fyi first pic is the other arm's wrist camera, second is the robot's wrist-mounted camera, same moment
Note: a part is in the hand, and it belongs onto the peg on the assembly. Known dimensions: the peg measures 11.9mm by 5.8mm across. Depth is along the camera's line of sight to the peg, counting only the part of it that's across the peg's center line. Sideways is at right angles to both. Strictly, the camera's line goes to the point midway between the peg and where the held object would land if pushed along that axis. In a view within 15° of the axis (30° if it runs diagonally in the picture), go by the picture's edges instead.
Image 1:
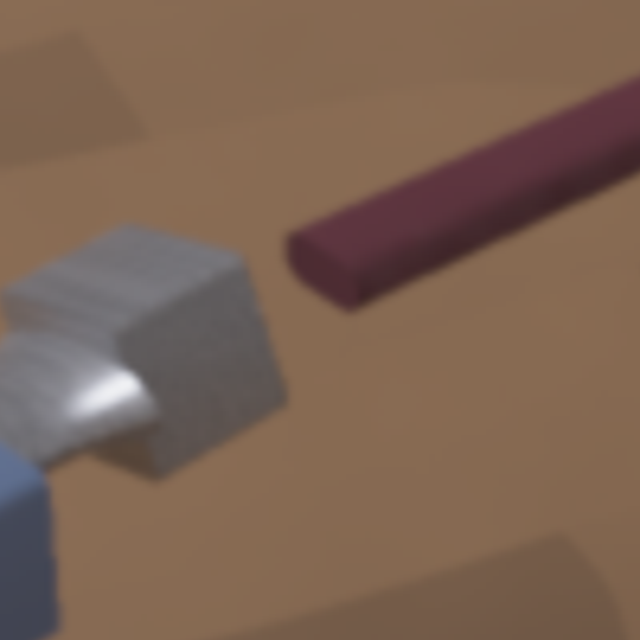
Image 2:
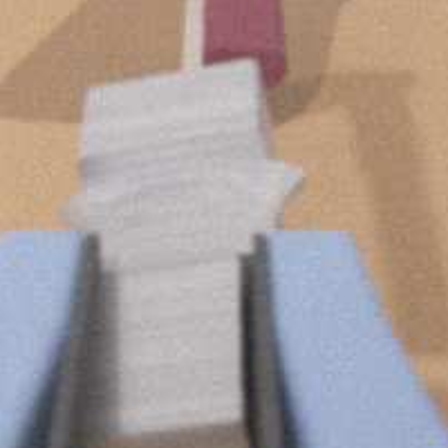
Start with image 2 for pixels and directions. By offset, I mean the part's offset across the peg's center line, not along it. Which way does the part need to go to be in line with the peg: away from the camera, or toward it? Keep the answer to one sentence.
It needs to go toward the camera.

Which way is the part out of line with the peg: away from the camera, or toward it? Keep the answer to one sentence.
It is out of line away from the camera.

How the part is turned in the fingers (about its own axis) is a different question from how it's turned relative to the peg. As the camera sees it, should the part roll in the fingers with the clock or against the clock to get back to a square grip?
with the clock

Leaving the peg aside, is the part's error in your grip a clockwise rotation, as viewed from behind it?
No

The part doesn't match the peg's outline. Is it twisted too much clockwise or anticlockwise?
anticlockwise

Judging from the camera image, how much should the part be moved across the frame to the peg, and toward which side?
8 mm toward the right

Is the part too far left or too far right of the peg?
left

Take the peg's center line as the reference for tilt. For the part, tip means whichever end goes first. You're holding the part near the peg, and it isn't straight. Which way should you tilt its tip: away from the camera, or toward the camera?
away

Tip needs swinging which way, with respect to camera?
Away from the camera.

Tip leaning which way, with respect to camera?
Toward the camera.
